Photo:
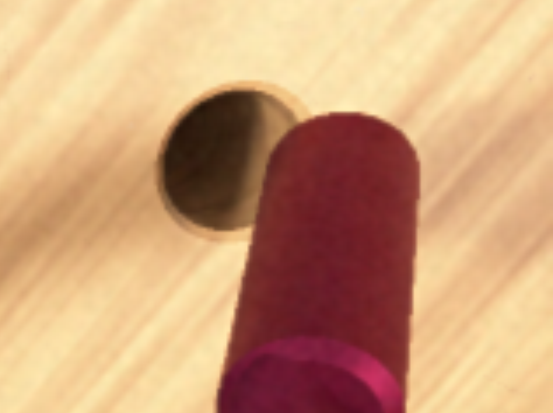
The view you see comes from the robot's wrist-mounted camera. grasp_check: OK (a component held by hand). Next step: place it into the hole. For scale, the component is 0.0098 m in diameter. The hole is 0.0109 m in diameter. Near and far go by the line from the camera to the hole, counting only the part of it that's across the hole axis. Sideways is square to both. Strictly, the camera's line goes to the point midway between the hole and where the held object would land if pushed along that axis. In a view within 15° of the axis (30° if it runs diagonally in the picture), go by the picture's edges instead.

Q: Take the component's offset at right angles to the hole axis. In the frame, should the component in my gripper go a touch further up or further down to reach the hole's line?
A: down
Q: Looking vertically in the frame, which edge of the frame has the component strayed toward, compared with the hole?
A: The top edge
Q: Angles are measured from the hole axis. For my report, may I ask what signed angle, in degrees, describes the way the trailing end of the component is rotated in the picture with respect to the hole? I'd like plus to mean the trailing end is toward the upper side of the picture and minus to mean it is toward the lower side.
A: -23°
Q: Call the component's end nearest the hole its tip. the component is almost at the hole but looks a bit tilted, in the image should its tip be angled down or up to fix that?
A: its tip should be angled down.
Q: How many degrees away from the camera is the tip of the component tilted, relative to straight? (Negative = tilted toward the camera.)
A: 20°
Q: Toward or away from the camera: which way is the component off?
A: Away from the camera
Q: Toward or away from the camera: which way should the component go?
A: Toward the camera
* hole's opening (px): (238, 162)
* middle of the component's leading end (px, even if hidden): (342, 170)
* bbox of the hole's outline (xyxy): [166, 90, 310, 233]
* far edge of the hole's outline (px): (301, 188)
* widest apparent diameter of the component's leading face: 123 px
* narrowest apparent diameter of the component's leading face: 101 px
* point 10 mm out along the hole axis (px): (299, 188)
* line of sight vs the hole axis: 26 degrees
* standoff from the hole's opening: 9.4 mm
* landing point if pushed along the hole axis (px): (282, 147)
